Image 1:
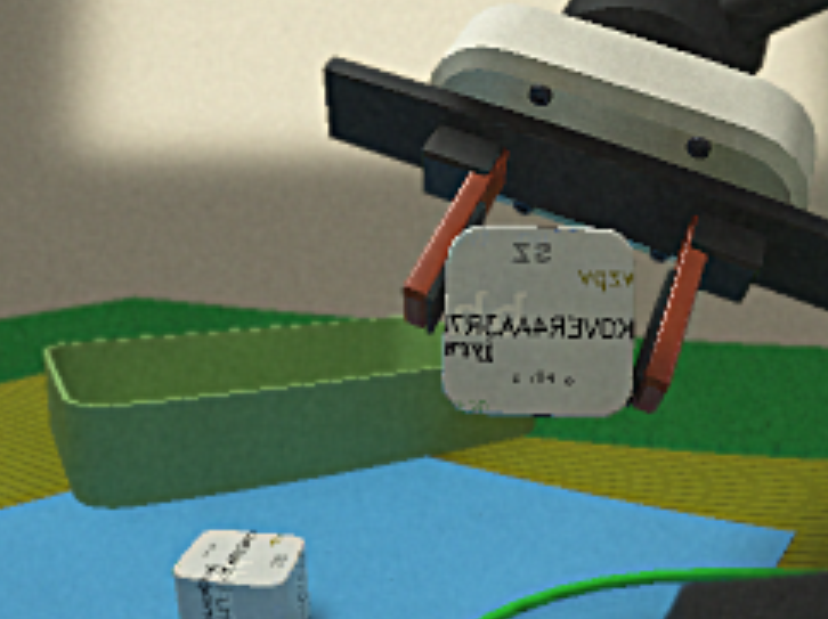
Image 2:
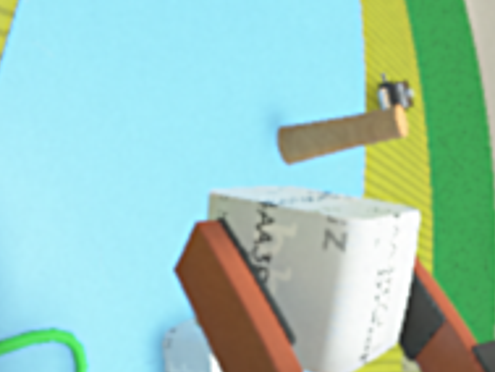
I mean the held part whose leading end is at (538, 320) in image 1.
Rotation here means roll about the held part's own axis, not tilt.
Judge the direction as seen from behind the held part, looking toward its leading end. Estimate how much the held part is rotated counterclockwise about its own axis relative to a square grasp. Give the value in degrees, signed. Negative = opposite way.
-18.9
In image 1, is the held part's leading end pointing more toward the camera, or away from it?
Toward
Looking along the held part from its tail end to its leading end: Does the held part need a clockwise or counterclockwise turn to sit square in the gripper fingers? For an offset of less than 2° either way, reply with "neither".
Counterclockwise
